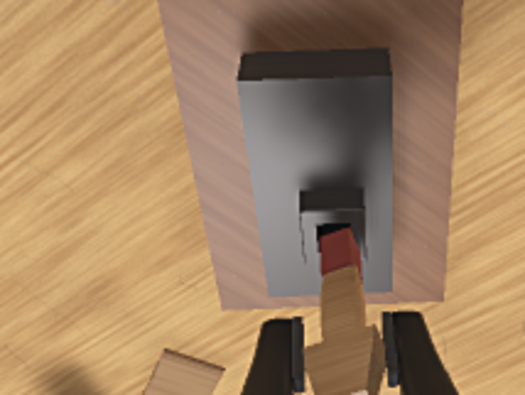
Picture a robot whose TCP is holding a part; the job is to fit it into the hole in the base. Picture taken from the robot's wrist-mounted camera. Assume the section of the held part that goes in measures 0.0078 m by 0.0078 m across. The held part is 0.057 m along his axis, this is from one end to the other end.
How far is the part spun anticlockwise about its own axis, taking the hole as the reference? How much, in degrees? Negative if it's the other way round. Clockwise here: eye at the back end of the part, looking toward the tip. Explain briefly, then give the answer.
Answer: Across its tip, its midline runs from [326, 249] to [354, 238]
Matched to the hole, that would run from [324, 244] to [355, 243]
So it's rolled about 20° anticlockwise
=> 20

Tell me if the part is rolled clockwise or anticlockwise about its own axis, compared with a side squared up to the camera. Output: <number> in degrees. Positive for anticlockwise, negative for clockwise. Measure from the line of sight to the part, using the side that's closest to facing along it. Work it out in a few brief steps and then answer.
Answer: Across its tip, its midline runs from [326, 249] to [354, 238]
Square to the camera, that would run from [324, 244] to [355, 243]
So it's rolled about 21° anticlockwise
=> 21

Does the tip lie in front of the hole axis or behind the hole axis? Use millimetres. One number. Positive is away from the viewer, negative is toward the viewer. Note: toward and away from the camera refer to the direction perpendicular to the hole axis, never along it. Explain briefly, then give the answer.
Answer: Tip at [340, 244], hole at [333, 237]
Gap along the axis ≈ 0.4 mm
Pushed straight in, it lands at [340, 243]
Its miss has a component of 5.5 px away from the viewer
Scale that way ≈ 3.34 px/mm
Offset = 5.5 / 3.34 = 1.6 mm
=> 1.6

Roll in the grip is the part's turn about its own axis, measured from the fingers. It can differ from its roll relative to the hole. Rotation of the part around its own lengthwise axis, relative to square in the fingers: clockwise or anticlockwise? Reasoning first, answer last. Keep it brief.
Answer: Across its tip, its midline runs from [326, 249] to [354, 238]
Square in the fingers, that would run from [324, 244] to [355, 243]
So it's rolled about 19° anticlockwise
=> anticlockwise

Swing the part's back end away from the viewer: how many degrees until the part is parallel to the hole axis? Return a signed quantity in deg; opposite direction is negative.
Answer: 2

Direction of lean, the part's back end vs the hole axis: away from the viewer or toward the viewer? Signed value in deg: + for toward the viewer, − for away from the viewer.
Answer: 2
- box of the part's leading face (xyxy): [319, 226, 360, 261]
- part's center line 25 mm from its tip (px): [342, 304]
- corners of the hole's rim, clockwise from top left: [315, 224], [350, 222], [351, 251], [318, 252]
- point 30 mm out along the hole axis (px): [335, 316]
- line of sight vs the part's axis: 33°
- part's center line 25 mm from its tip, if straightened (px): [342, 308]
